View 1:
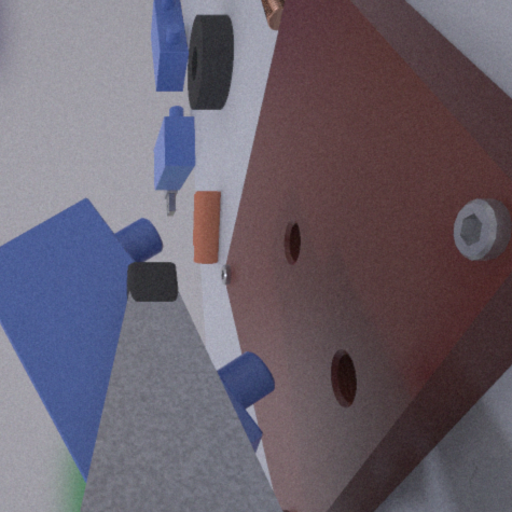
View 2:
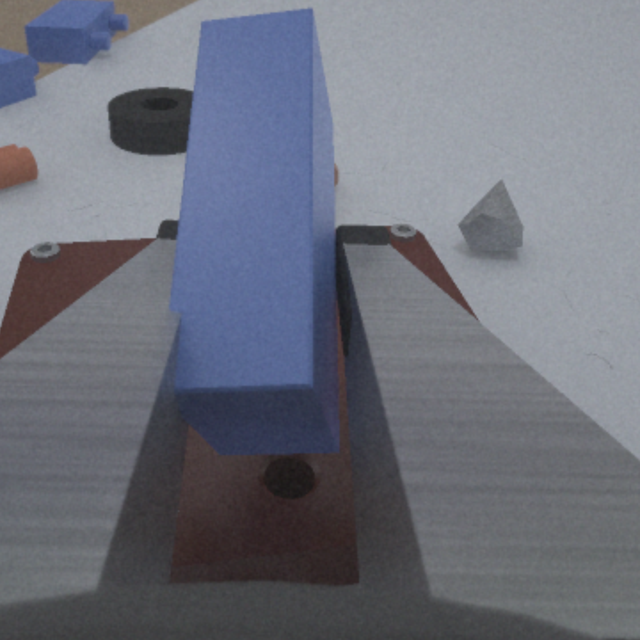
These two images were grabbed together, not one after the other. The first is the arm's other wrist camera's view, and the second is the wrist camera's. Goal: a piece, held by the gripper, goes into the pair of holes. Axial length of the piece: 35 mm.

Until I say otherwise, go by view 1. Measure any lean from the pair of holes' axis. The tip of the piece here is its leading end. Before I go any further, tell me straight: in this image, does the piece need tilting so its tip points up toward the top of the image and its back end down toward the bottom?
No

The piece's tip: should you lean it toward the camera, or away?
toward

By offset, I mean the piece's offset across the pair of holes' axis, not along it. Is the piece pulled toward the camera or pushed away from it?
pulled

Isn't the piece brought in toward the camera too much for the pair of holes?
Yes

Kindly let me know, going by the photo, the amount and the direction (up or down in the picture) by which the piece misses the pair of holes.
Up, 2 mm
